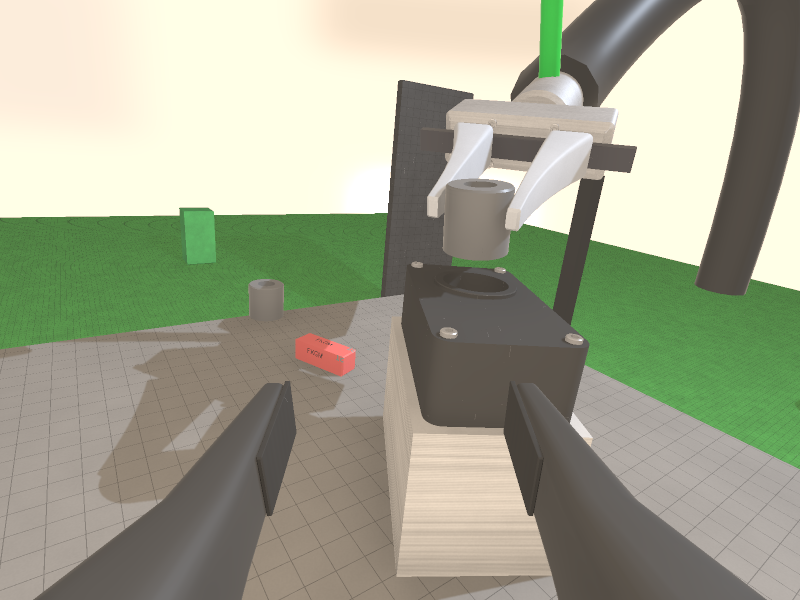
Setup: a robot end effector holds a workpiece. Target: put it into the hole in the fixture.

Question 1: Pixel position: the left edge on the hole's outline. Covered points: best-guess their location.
[442, 277]
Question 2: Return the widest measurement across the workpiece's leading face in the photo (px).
65 px
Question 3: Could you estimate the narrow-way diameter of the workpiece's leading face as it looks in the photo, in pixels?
20 px
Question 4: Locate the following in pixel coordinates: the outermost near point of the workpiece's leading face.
[473, 260]
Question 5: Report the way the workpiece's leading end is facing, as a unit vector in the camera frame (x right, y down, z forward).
[-0.01, 0.91, 0.42]
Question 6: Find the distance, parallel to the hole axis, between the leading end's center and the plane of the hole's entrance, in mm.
14.0 mm
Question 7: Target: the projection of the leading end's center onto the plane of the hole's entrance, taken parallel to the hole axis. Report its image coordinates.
[470, 278]
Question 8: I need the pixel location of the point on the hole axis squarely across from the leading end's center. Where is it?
[480, 252]
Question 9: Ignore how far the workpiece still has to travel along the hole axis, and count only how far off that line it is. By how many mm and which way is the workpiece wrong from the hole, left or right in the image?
2.3 mm left
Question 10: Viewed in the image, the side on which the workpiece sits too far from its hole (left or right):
Left
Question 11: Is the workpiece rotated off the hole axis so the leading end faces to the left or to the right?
Right
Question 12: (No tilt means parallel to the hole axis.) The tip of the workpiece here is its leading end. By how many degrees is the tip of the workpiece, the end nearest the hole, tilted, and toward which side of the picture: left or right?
4° to the right
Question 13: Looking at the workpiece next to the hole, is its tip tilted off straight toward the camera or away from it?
Its tip is tilted off away from the camera.
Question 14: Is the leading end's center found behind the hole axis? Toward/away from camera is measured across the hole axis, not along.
Yes
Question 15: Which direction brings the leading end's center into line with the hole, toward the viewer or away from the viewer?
Toward
